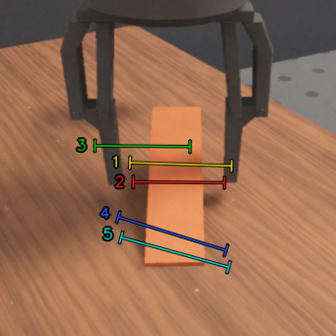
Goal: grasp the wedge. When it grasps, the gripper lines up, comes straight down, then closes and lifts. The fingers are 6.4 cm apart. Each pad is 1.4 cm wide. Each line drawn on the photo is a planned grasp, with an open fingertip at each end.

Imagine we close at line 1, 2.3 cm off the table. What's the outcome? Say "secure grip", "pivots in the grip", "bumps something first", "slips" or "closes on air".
secure grip
